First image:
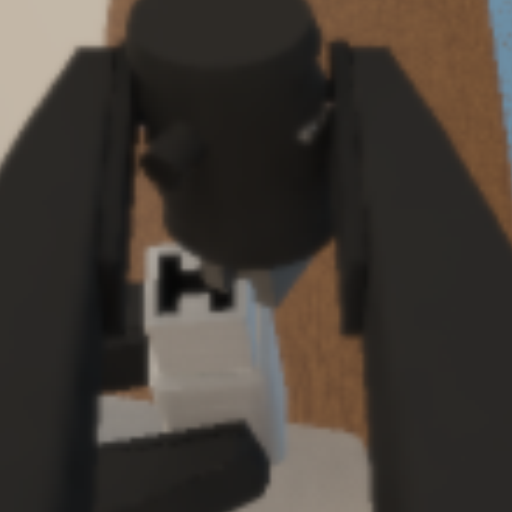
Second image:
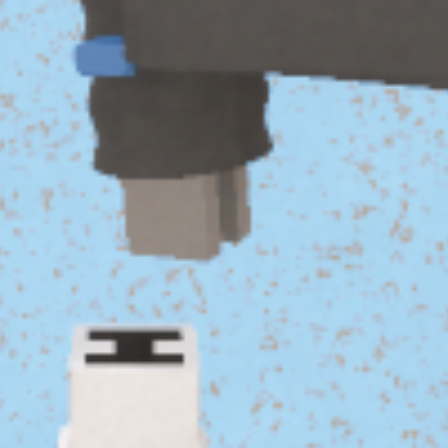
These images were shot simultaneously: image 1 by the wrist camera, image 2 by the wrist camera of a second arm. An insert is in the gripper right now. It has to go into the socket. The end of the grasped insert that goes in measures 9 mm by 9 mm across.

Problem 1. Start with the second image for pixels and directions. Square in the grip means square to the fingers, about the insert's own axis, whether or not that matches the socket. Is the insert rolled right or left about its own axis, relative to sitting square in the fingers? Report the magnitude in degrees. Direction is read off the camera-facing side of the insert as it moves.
left, 31°

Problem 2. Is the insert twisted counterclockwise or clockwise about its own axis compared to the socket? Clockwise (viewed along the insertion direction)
clockwise

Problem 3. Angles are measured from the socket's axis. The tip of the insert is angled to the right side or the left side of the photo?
It is angled to the right side.

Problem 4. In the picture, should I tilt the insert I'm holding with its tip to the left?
Yes

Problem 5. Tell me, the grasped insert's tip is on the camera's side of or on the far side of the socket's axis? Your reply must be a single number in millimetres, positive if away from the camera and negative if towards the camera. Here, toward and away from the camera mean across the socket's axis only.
8.6

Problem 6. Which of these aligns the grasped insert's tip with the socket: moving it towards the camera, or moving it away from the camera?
towards
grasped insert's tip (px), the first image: [261, 272]
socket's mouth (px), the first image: [195, 281]
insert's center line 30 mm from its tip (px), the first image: [225, 56]
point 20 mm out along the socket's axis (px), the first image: [168, 166]
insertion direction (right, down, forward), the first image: [0.12, 0.79, 0.59]
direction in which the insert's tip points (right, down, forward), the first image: [0.13, 0.85, 0.52]
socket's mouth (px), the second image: [134, 346]
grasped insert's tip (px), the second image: [190, 245]
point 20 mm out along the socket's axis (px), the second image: [137, 139]
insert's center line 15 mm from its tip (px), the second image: [179, 96]
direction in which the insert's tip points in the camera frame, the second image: [0.08, 0.92, 0.38]
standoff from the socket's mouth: 7.5 mm
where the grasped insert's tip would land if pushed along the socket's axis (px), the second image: [188, 316]
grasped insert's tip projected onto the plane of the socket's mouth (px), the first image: [269, 312]

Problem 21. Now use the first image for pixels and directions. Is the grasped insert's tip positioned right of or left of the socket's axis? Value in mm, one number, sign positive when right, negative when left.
7.5

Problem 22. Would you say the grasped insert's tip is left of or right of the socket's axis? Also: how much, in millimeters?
right, 7.5 mm
